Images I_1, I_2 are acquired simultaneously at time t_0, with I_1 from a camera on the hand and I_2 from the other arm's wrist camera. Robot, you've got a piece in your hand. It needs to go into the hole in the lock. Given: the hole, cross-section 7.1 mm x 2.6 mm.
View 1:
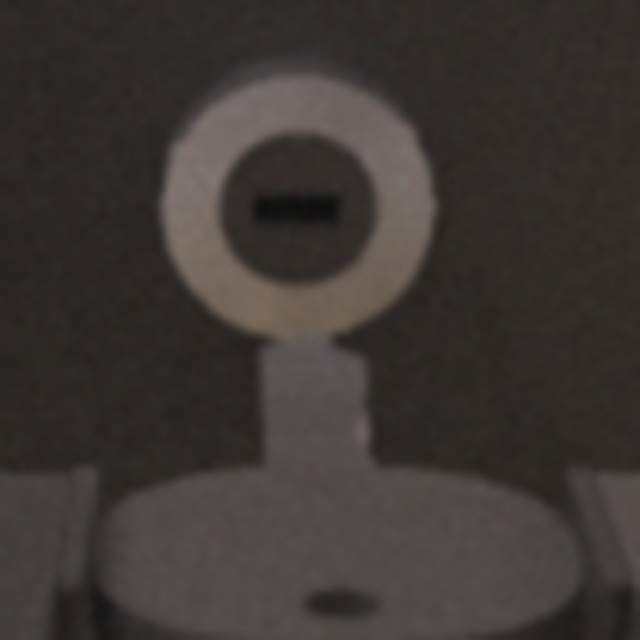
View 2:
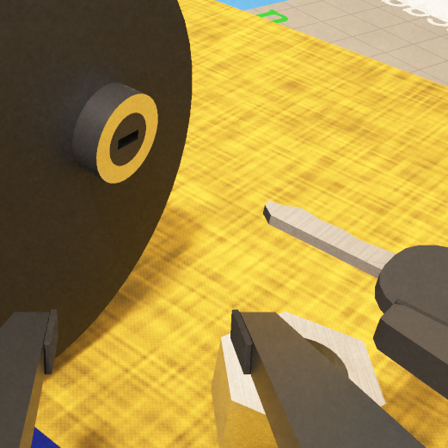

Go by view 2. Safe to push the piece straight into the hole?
Yes. It's lined up and straight, so guide it straight in.
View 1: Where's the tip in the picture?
(312,350)
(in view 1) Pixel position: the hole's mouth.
(298,209)
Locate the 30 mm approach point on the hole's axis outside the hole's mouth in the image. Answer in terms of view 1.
(308,317)
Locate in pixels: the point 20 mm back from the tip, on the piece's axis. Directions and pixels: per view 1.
(322,449)
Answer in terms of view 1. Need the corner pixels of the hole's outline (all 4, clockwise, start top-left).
(253,194), (342,194), (342,225), (253,225)
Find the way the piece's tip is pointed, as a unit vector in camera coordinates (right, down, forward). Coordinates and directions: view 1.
[0.00, -0.34, 0.94]
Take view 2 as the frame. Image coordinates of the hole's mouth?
(128,139)
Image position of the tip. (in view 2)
(266,206)
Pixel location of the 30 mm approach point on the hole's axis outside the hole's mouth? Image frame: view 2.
(236,192)
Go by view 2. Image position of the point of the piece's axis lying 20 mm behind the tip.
(352,248)
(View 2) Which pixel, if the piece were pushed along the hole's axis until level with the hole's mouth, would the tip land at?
(128,139)
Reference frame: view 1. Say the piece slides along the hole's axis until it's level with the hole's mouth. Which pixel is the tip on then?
(298,209)
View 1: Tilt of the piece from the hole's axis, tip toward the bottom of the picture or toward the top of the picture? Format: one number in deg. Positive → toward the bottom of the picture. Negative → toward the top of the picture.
0.0
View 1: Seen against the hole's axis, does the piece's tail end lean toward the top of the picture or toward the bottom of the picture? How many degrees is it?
0.0 deg
